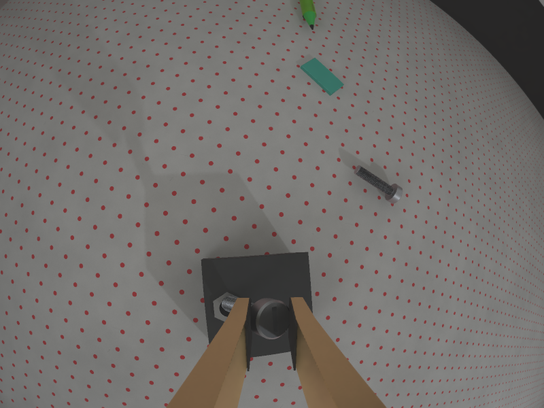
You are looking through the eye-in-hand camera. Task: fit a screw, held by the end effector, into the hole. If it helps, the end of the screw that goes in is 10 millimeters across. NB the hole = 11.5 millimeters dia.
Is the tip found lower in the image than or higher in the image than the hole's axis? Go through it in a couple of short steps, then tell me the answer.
Tip at [228, 303], hole at [228, 308]
Gap along the axis ≈ 1.7 mm
Pushed straight in, it lands at [228, 302]
Its miss has a component of 5.3 px up in the image
Scale that way ≈ 1.52 px/mm
Offset = 5.3 / 1.52 = 3.5 mm
=> higher
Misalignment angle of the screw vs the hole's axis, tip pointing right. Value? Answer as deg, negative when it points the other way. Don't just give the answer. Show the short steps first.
Tip at [228, 303]
50 mm back along its center line: [272, 319]
If it were straight, that would be at [235, 324]
The difference has a component of 38.1 px right
At about 2.21 px/mm, that's 38.1 / 2.21 = 17.2 mm
Its back end leans asin(17.2 / 50) = 20° that way, so its tip points left
=> -20
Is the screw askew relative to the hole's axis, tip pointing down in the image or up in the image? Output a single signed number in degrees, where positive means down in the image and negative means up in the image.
1
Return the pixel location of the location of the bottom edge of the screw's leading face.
[228, 310]
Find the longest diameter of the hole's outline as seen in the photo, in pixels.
18 px
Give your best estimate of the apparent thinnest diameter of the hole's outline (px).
17 px
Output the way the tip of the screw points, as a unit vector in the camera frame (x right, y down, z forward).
[-0.54, 0.19, 0.82]
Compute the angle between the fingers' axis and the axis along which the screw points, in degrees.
35°
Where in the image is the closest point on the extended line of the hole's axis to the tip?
[228, 308]
